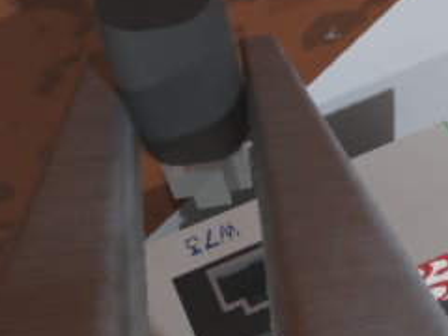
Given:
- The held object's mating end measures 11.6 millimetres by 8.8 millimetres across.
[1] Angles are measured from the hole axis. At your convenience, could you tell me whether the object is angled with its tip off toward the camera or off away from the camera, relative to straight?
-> Away

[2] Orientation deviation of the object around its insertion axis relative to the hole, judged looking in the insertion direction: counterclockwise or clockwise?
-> clockwise

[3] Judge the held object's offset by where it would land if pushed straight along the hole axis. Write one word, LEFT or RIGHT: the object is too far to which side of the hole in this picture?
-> LEFT

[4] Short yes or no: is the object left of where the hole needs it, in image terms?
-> Yes

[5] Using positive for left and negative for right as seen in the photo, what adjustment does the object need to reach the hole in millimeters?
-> -1.2 mm

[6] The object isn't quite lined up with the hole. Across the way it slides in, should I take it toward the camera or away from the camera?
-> toward
